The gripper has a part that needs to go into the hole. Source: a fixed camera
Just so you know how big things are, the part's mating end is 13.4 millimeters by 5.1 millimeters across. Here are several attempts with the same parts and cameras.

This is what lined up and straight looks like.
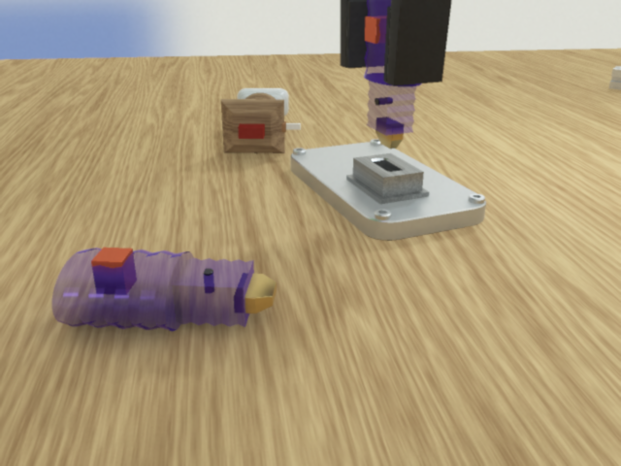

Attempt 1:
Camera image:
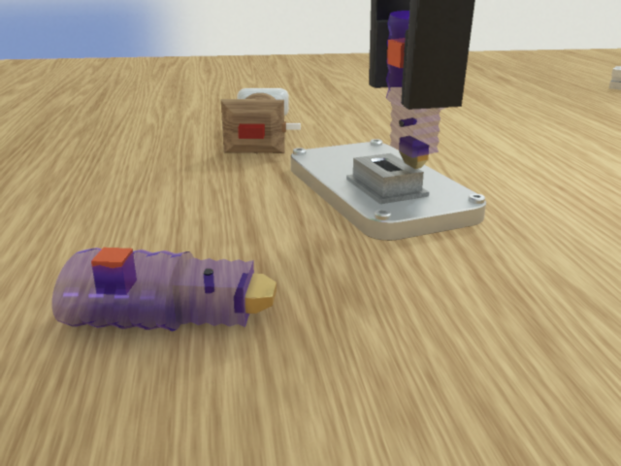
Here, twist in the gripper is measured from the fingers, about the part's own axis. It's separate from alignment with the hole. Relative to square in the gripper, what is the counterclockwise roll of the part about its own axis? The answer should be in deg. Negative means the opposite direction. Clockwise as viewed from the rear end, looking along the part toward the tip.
12
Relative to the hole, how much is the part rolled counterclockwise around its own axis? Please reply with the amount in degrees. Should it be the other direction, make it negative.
3
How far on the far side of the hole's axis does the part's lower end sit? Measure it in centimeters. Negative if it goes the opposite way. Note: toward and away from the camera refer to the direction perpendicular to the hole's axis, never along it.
-0.31
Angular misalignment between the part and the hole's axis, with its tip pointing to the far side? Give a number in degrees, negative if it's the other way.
3
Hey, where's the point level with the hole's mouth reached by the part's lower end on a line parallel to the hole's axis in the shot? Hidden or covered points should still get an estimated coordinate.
[412, 168]

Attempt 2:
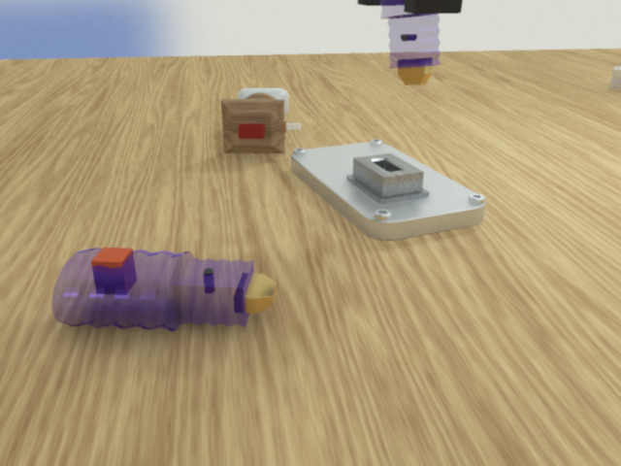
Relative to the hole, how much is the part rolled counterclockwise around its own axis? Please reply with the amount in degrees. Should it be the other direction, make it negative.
20
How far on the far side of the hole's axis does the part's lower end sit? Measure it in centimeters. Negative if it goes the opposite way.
1.09
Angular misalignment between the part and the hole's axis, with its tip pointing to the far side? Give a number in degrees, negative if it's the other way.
-8
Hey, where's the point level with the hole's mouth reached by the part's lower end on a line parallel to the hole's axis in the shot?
[410, 157]

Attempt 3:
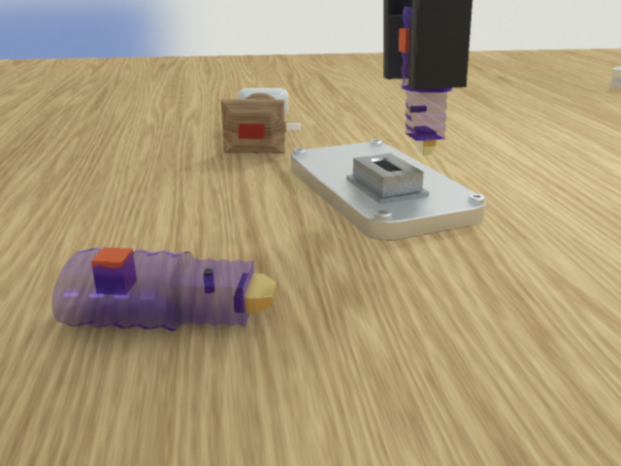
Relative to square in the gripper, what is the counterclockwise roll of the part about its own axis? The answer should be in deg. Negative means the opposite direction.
0
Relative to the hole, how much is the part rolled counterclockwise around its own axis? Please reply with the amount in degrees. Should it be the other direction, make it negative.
-14
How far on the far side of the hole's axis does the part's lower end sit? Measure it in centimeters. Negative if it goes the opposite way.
0.77
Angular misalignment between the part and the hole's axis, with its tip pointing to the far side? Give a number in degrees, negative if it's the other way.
-4
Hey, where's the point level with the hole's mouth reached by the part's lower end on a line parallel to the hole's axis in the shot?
[423, 160]

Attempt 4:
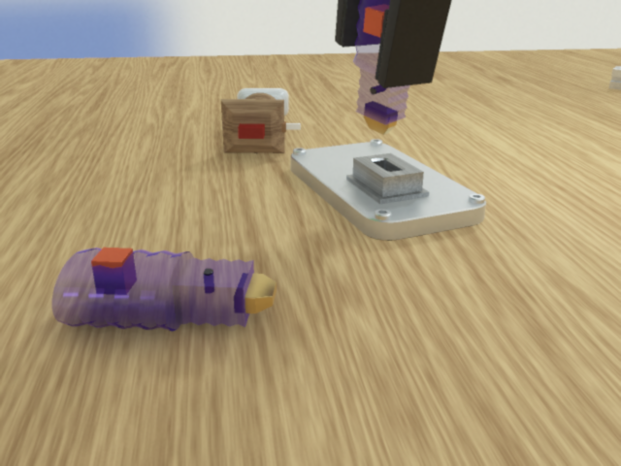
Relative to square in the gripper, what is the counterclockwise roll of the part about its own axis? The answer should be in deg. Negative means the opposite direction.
20
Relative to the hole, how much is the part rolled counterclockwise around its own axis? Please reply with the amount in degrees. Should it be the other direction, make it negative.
21
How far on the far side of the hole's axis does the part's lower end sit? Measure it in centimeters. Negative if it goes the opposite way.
0.67
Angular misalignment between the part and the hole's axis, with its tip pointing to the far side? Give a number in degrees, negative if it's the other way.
9
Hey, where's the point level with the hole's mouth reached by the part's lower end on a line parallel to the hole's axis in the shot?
[377, 159]

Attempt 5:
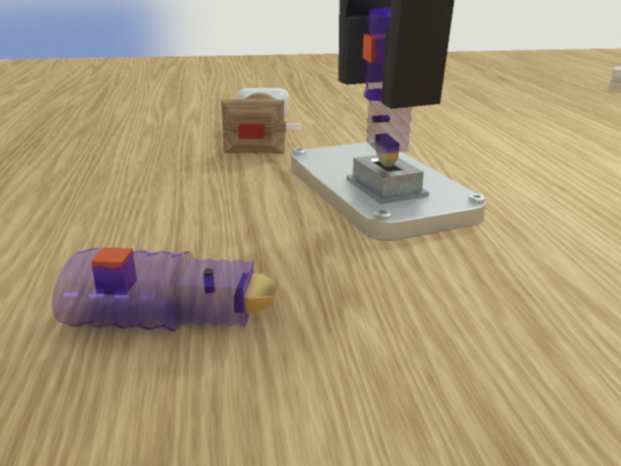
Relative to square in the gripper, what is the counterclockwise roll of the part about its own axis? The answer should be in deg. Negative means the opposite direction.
-8
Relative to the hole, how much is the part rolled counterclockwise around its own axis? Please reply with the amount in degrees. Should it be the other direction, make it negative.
-8
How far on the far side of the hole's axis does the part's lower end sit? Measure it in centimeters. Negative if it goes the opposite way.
-0.41
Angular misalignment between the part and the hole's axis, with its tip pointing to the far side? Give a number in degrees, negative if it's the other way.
2
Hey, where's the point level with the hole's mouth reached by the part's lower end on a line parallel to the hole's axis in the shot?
[385, 167]

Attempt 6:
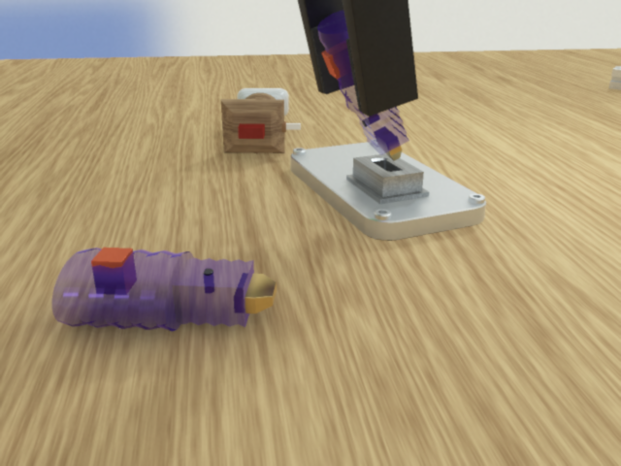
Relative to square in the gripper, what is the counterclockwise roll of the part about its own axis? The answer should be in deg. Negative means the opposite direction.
-8
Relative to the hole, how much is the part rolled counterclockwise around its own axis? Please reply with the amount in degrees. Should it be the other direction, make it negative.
-8
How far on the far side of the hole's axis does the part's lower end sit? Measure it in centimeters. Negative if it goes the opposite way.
-0.31
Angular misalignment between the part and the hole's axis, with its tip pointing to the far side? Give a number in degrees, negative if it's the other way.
13
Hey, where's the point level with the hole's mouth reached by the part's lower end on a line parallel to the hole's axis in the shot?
[392, 167]
